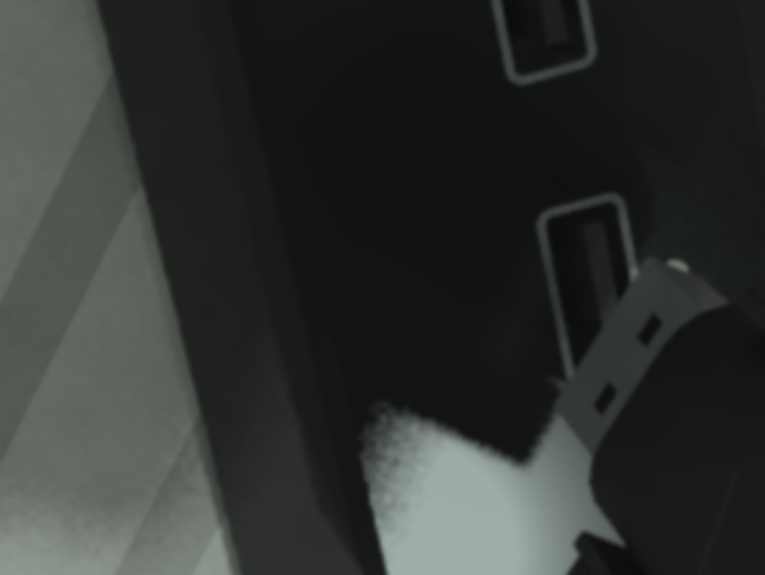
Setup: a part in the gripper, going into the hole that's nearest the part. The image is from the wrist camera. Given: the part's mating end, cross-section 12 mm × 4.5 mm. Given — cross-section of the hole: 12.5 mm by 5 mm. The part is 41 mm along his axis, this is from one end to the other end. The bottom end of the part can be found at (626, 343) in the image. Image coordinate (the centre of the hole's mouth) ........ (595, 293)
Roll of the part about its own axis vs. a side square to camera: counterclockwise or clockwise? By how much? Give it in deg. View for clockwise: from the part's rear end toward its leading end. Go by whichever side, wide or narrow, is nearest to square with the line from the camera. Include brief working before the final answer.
Across its leading end, its midline runs from (579, 417) to (676, 266)
Square to the camera, that would run from (554, 400) to (701, 284)
So it's rolled about 22° counterclockwise
Answer: counterclockwise, 22°
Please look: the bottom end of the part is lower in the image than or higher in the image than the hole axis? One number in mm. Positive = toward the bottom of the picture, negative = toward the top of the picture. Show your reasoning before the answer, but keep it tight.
Leading end at (626, 343), hole at (595, 293)
Gap along the axis ≈ 6.2 mm
Pushed straight in, it lands at (599, 324)
Its miss has a component of 30.5 px toward the bottom of the picture
Scale that way ≈ 13.95 px/mm
Offset = 30.5 / 13.95 = 2.2 mm
Answer: 2.2
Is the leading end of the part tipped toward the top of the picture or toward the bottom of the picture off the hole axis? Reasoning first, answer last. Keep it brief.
Leading end at (626, 343)
20 mm back along its center line: (744, 475)
If it were straight, that would be at (735, 419)
The difference has a component of 57.5 px toward the bottom of the picture
At about 16.68 px/mm, that's 57.5 / 16.68 = 3.4 mm
Its rear end leans asin(3.4 / 20) = 10° that way, so its leading end points toward the top of the picture
Answer: up
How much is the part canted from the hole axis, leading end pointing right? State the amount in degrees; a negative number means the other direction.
-3
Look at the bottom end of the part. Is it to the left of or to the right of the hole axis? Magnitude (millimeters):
right, 0.5 mm
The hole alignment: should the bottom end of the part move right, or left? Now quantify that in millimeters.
left, 0.5 mm
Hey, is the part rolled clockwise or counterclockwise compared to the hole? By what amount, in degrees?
clockwise, 39°
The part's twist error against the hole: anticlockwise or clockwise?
The twist error is clockwise.
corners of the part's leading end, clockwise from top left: (647, 254), (704, 279), (606, 428), (551, 405)
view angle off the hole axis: 20°
